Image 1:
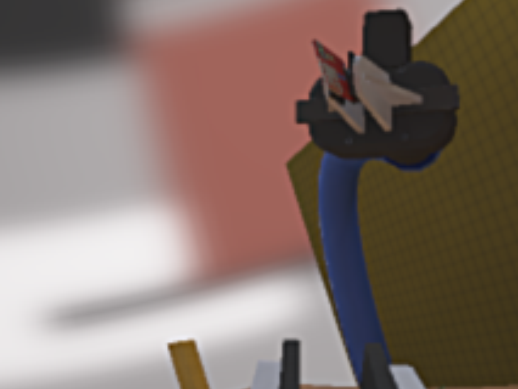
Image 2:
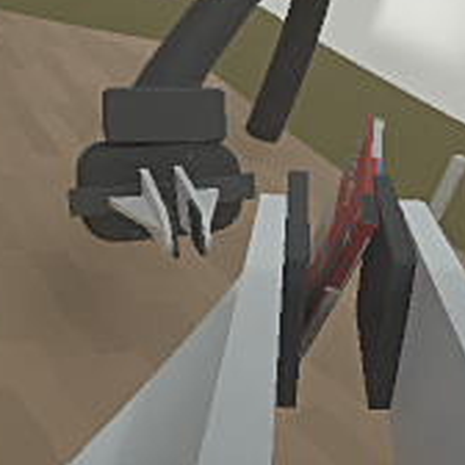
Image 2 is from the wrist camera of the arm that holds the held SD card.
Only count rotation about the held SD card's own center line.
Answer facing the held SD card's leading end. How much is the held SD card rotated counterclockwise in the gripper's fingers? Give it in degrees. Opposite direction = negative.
17
